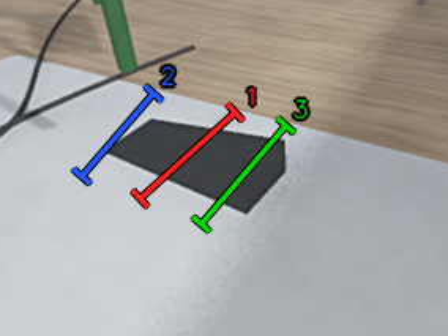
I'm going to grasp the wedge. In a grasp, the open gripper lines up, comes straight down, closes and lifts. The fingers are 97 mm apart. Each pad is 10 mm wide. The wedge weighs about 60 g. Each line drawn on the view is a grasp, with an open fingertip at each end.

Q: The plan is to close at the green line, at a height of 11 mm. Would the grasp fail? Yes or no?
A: No
